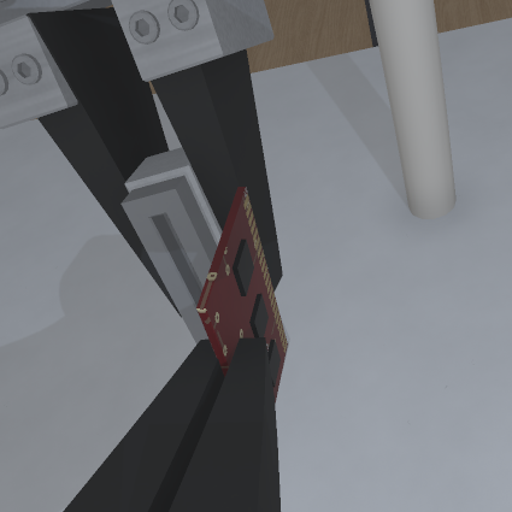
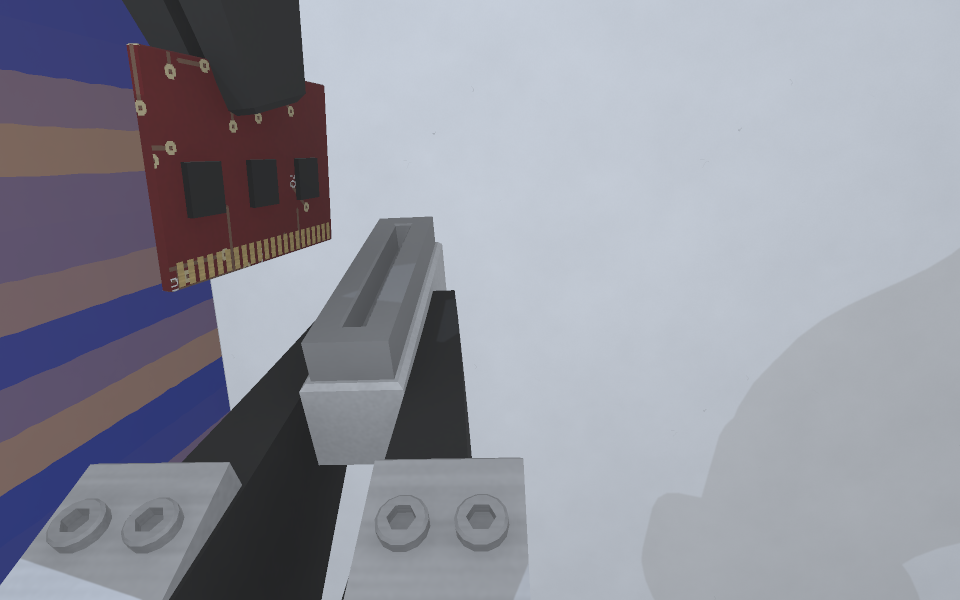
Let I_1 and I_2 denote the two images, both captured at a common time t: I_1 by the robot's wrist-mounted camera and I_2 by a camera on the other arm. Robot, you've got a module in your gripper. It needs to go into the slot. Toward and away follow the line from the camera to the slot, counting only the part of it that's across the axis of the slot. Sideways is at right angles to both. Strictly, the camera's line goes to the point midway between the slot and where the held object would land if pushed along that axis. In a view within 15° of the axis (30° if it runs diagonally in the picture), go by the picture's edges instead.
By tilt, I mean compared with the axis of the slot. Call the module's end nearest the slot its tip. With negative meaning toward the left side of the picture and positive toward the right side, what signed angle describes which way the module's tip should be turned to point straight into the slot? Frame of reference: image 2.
+8.3°
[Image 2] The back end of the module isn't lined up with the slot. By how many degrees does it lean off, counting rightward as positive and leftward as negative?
+8.3°
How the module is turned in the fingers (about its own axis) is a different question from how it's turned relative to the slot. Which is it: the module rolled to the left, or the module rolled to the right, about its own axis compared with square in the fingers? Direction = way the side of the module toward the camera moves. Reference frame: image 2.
Right
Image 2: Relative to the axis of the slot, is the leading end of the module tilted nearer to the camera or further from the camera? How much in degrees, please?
Nearer, 8.5°
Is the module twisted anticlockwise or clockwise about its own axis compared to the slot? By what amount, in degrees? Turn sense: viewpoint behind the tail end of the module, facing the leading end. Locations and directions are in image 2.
Clockwise, 11.2°
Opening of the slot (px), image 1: [203, 305]
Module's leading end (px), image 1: [266, 274]
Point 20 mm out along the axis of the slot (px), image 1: [179, 358]
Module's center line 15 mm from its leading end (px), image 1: [252, 326]
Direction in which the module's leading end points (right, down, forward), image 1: [0.12, -0.78, 0.62]
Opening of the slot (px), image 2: [382, 264]
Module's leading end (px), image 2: [266, 259]
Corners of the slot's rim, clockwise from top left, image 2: [395, 224], [410, 223], [364, 325], [341, 326]
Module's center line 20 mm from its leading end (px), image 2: [256, 146]
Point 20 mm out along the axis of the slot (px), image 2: [367, 161]
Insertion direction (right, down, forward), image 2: [0.05, 0.88, 0.46]
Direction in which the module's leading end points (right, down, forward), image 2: [-0.04, 0.96, 0.29]
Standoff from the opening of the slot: 5 mm
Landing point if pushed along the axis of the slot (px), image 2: [272, 282]
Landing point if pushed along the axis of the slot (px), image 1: [269, 263]
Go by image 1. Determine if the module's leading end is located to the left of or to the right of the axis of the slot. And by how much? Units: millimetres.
Right, 11 mm
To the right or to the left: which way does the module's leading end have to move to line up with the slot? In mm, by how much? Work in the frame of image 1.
Left, 11 mm
